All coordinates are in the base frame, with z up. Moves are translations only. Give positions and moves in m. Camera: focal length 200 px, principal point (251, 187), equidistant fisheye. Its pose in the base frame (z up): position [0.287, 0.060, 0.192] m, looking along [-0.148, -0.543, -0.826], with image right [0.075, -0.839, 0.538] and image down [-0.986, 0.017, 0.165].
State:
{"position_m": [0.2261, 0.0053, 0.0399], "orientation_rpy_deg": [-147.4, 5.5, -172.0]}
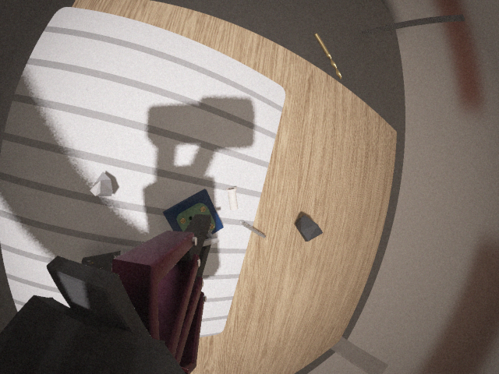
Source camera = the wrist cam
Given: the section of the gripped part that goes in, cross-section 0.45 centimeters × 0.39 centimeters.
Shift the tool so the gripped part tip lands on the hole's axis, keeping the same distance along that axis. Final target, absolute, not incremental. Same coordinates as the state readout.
[0.2247, 0.0076, 0.0399]
